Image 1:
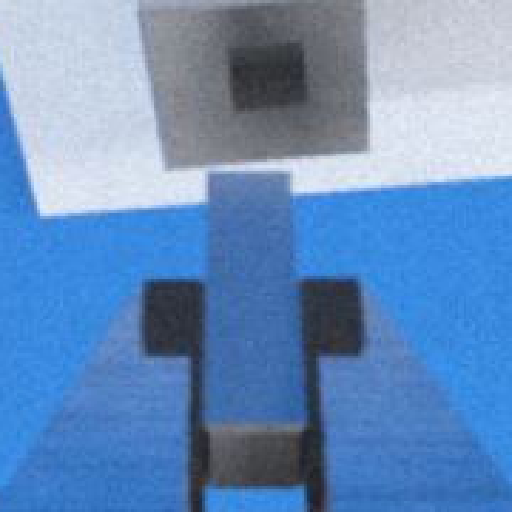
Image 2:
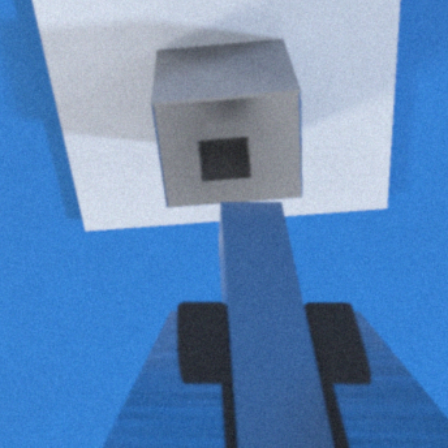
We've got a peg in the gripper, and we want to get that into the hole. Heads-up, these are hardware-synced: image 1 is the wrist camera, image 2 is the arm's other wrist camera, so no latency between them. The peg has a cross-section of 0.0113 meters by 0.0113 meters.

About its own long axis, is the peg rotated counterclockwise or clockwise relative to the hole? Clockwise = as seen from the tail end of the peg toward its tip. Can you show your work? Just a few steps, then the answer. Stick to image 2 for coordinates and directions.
Across its tip, its midline runs from (223, 222) to (275, 223)
Matched to the hole, that would run from (223, 224) to (275, 221)
So it's rolled about 6° clockwise
Answer: Clockwise
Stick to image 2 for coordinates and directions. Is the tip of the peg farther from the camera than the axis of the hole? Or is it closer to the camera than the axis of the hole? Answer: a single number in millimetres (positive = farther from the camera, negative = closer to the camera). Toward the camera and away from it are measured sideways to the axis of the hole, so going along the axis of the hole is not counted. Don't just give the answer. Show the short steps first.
Image 2: tip at (249, 223), hole at (224, 159)
Image 1: tip at (248, 199), hole at (267, 77)
Let g be the gap along the axis, d the offset away from image 2's camera, and s the offset to the right in image 2
s ≈ 3.6 mm
In image 2 it looks 12.1 mm out along the axis: 0.59 g + 0.81 d - 0.02 s = 12.1
In image 1 it looks 16.4 mm out along the axis: 0.56 g - 0.82 d + 0.06 s = 16.4
Solving: g = 24.6 mm, d = -2.9 mm
Answer: -2.9
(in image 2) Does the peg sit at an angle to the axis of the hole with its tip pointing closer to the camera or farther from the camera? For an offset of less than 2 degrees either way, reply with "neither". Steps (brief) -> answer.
Tip at (249, 223)
30 mm back along its center line: (268, 368)
If it were straight, that would be at (268, 368)
The difference has a component of 0.0 px closer to the camera
At about 4.62 px/mm, that's 0.0 / 4.62 = 0.0 mm
Its tail end leans asin(0.0 / 30) = 0° that way
Answer: neither
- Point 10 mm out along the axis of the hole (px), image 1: (268, 117)
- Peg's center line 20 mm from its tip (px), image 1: (250, 301)
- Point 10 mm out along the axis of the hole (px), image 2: (227, 187)
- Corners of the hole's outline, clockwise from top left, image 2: (197, 140), (248, 136), (251, 177), (201, 181)
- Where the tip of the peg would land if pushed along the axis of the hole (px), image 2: (239, 147)
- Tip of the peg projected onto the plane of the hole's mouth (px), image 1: (245, 95)
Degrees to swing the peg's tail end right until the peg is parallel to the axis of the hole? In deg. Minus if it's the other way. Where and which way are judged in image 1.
0
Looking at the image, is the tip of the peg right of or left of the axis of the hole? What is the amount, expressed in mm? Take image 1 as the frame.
3.3 mm left
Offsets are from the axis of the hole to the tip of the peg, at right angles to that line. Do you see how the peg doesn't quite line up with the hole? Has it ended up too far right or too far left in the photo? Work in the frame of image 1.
It's ended up too far left.
